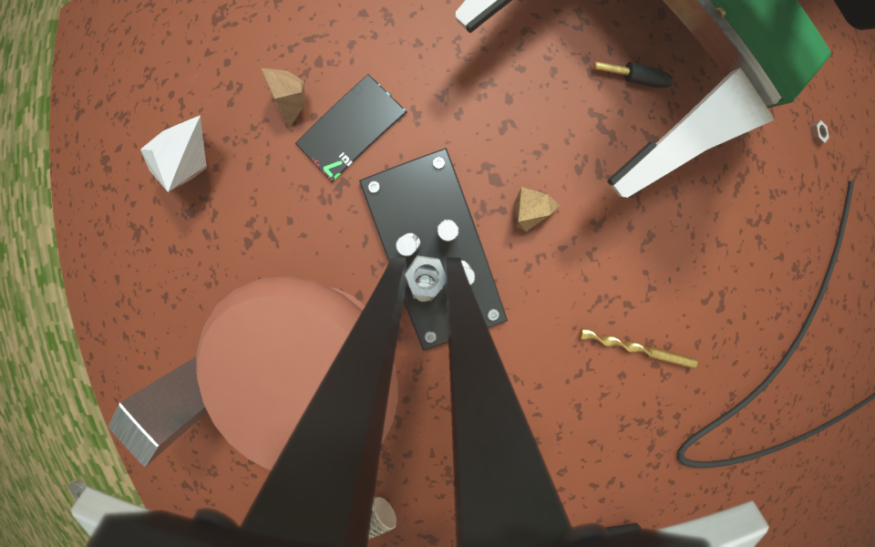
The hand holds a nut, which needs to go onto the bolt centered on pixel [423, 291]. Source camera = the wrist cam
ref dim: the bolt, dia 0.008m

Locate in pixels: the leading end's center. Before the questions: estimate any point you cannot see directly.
(425, 274)
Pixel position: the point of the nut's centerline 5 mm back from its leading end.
(426, 276)
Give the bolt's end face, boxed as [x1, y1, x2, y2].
[413, 281, 433, 301]
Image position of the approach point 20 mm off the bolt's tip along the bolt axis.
(420, 302)
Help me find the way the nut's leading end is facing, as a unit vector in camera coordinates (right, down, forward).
[-0.10, -0.13, 0.99]
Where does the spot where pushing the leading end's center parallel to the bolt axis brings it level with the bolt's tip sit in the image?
(425, 272)
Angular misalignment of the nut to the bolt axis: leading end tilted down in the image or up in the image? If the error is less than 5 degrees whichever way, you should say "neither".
neither
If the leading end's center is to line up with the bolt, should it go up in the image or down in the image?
Down
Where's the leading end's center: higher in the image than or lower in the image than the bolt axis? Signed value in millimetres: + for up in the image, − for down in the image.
+7.4
